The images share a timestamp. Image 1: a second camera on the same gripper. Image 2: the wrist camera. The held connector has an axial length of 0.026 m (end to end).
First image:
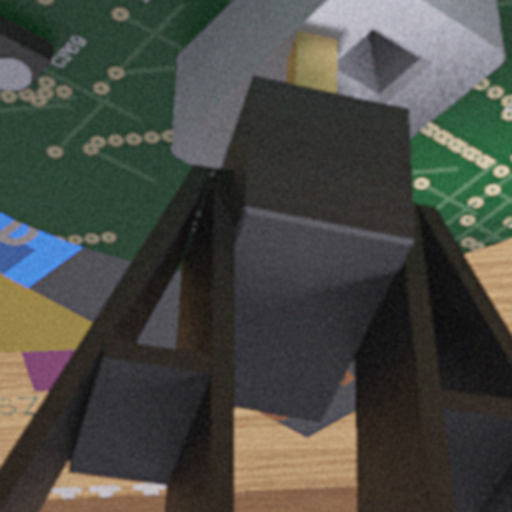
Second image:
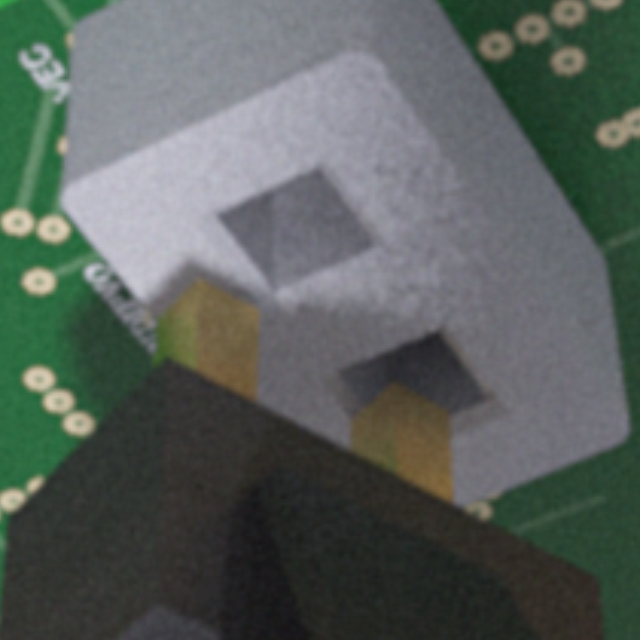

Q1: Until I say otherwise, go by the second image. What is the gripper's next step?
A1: Roll the held connector 23.5° clockwise, as seen from its rear end. Move the held connector 2.7 mm right and 2.7 mm towards the camera. Then guide it straight in.
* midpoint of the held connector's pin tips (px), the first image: [294, 96]
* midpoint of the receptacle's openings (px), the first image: [333, 105]
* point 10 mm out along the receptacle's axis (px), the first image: [336, 185]
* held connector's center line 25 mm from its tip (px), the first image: [286, 314]
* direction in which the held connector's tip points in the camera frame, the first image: [0.02, -0.72, 0.69]
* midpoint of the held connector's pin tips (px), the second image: [305, 366]
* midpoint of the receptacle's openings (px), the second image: [357, 320]
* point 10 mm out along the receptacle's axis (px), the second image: [365, 466]
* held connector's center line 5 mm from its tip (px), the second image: [305, 440]
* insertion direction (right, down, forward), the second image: [-0.01, -0.73, 0.69]
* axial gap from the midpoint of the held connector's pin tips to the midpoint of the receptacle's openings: 0.2 mm
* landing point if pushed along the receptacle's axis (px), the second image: [305, 363]
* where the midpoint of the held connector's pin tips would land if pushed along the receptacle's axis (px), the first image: [294, 94]
